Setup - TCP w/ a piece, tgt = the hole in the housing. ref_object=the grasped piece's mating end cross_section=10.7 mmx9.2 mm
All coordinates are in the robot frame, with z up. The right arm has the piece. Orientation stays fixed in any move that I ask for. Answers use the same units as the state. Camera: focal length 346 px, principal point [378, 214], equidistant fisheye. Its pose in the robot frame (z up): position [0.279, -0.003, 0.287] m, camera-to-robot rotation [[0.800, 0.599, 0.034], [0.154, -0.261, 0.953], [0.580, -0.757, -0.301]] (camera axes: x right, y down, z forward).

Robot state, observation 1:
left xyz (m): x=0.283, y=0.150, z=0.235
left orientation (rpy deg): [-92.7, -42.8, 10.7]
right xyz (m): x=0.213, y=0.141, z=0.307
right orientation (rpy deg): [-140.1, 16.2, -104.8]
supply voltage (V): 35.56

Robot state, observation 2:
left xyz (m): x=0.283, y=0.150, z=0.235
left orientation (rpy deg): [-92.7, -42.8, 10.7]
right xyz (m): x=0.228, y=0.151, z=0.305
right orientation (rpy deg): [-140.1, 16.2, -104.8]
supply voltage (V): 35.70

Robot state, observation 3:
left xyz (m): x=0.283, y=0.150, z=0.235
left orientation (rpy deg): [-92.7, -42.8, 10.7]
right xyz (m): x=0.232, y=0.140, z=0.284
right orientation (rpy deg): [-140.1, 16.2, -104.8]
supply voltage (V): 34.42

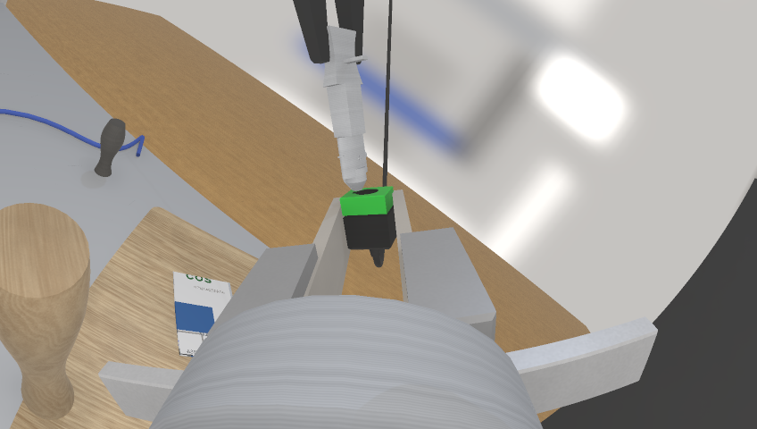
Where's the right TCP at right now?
x=0.232, y=0.140, z=0.284
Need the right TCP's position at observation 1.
x=0.213, y=0.141, z=0.307
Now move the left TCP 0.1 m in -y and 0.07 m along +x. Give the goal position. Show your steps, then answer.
Now at x=0.283, y=0.150, z=0.235
Move by x=0.070, y=-0.100, z=0.000
x: 0.283 + 0.070 = 0.353
y: 0.150 - 0.100 = 0.050
z: 0.235 + 0.000 = 0.235
=> x=0.353, y=0.050, z=0.235
